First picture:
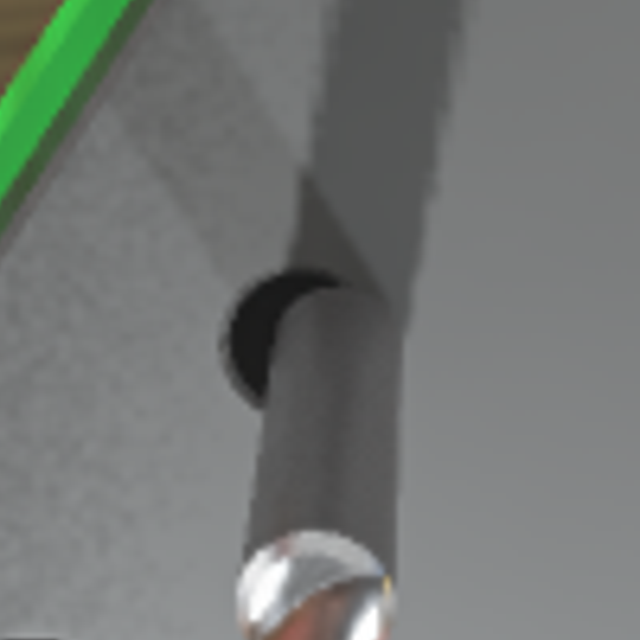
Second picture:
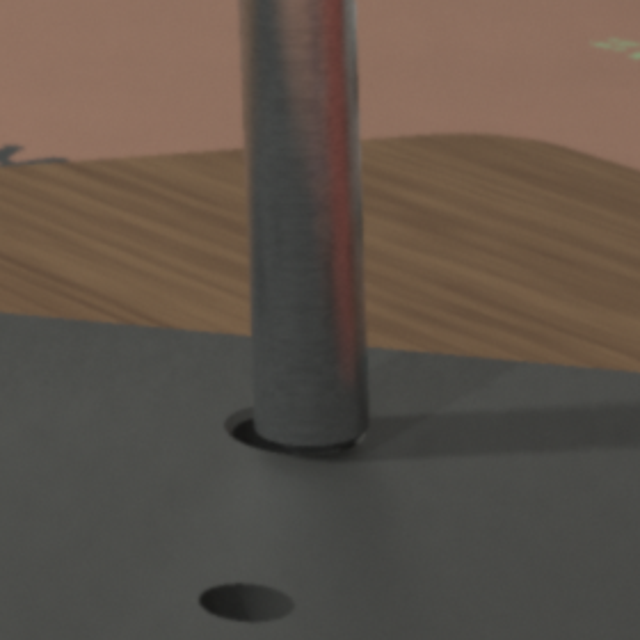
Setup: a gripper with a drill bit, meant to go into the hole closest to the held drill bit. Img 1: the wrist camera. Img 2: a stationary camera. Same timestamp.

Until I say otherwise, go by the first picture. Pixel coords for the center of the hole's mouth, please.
(298, 343)
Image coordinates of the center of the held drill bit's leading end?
(338, 344)
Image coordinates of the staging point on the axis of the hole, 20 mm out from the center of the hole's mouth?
(294, 465)
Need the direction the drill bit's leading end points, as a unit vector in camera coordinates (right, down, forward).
[0.05, -0.12, 0.99]
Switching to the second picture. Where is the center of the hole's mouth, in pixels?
(294, 429)
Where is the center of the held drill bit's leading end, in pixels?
(312, 435)
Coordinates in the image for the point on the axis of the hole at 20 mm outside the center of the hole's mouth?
(313, 109)
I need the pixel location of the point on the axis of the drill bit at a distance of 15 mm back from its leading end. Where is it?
(303, 195)
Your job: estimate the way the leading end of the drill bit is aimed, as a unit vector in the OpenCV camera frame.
[0.05, 0.97, 0.23]
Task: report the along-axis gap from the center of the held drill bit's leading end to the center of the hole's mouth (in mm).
0.4
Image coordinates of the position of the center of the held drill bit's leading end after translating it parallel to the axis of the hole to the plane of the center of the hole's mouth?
(312, 441)
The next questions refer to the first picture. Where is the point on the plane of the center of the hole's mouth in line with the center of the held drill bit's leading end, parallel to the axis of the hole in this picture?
(338, 342)
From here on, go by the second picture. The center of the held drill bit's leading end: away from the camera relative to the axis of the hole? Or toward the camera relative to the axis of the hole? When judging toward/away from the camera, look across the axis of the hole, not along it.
Toward
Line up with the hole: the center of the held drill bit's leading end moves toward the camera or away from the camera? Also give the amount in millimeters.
1.9 mm away
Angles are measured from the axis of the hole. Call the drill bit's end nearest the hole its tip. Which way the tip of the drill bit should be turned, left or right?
It should be turned to the left.
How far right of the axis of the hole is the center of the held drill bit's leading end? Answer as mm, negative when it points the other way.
+1.1
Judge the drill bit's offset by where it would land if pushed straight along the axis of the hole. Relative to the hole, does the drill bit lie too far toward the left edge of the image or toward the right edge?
It lies too far toward the right edge.
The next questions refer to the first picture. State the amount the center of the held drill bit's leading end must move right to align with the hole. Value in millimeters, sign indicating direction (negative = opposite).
-2.2
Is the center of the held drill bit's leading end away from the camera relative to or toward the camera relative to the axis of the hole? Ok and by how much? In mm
0.1 mm toward
